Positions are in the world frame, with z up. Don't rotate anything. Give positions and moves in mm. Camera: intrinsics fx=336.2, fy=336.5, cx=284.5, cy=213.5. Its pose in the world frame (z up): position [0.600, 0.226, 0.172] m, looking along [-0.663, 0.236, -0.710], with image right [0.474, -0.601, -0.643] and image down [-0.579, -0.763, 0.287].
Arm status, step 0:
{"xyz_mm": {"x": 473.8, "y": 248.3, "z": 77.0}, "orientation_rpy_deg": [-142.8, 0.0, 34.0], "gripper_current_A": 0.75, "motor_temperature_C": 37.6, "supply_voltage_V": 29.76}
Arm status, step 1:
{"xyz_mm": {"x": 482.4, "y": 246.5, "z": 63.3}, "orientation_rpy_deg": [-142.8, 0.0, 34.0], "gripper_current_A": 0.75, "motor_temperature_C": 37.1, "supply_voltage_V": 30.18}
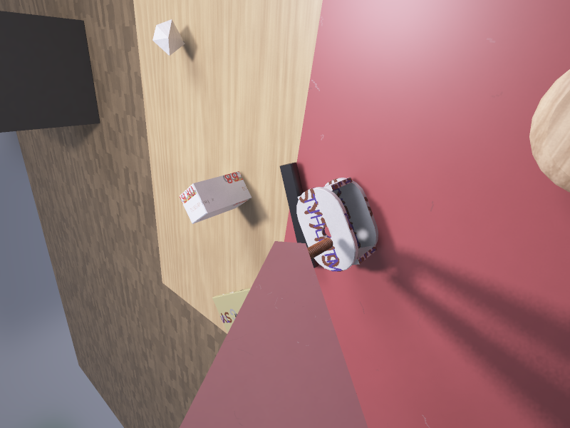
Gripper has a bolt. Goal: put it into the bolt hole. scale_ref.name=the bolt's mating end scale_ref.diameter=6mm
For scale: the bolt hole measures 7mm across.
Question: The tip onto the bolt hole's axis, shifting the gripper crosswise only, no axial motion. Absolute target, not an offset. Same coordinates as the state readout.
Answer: {"x": 478.9, "y": 252.2, "z": 63.3}

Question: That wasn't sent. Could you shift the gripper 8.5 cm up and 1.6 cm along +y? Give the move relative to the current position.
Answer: {"x": 0.0, "y": 16.0, "z": 85.0}
